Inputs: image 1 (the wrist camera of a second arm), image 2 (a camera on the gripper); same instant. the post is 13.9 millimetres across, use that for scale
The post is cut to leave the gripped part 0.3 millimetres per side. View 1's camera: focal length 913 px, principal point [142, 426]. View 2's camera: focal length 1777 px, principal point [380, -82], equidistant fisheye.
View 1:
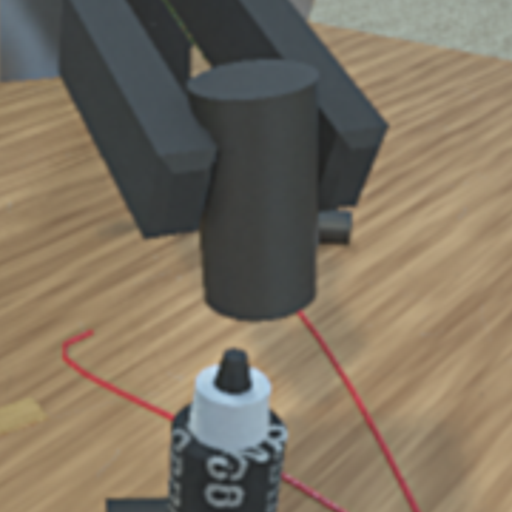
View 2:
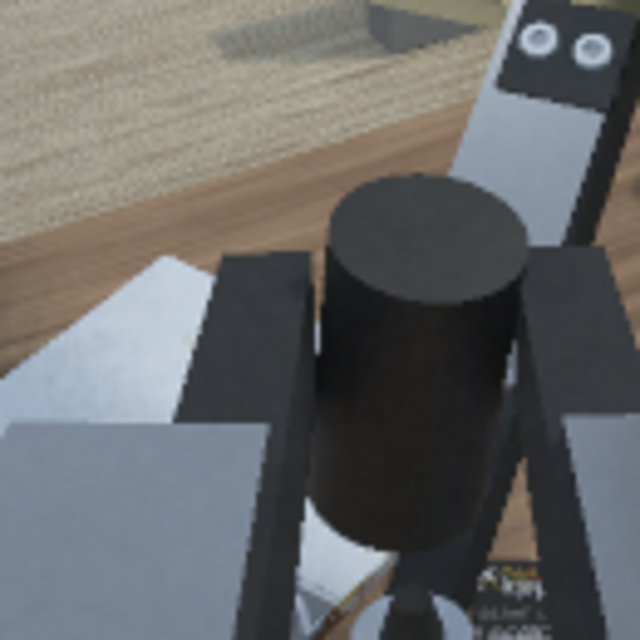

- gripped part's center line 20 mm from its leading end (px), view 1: [255, 170]
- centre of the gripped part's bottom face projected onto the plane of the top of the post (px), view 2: [397, 573]
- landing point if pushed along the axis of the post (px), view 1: [253, 363]
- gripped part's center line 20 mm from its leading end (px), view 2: [414, 342]
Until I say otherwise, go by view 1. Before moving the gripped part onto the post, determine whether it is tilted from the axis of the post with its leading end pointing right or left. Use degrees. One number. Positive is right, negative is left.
+7.0
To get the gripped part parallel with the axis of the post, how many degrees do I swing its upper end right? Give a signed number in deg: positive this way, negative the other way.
+7.0
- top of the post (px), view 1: [235, 354]
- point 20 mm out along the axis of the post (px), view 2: [408, 459]
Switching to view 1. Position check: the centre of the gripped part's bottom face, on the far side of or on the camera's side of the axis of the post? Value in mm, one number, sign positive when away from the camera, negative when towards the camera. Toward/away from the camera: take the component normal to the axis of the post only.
-2.4
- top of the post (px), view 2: [411, 598]
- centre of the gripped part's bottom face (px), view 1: [260, 294]
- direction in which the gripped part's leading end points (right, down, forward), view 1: [0.11, 0.80, 0.59]
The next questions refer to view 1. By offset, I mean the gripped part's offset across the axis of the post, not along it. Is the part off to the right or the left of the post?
It's off to the right.
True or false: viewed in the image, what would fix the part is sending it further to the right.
False
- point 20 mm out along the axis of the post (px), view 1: [245, 243]
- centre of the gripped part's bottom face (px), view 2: [394, 488]
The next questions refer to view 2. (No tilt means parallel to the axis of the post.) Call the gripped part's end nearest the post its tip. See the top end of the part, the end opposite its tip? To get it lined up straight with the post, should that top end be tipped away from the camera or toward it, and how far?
Away from the camera, 3.0 degrees.
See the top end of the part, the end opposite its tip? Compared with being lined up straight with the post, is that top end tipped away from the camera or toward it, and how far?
Toward the camera, 3.0 degrees.
